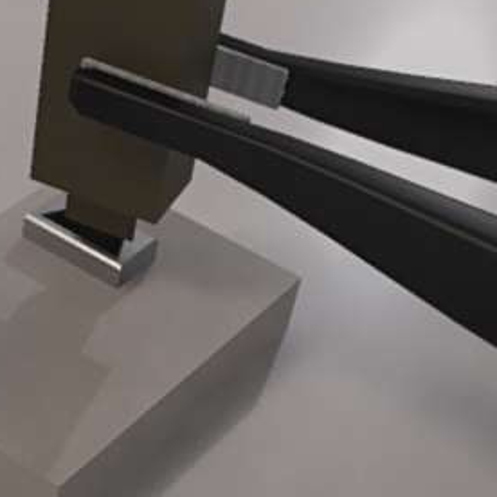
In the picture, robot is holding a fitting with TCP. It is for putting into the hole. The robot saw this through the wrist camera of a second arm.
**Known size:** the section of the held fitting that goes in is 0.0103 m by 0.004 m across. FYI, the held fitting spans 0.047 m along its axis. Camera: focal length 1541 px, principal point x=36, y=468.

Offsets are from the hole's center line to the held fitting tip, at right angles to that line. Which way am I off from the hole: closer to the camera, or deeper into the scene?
Closer to the camera.
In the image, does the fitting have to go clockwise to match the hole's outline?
Yes.
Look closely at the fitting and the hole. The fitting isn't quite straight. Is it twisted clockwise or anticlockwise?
anticlockwise
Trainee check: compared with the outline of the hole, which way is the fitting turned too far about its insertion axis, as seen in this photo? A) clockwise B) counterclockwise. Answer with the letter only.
B
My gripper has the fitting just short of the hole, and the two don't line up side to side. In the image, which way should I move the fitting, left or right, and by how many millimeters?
Left, 1.6 mm
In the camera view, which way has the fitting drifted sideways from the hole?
To the right
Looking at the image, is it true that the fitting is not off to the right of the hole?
No
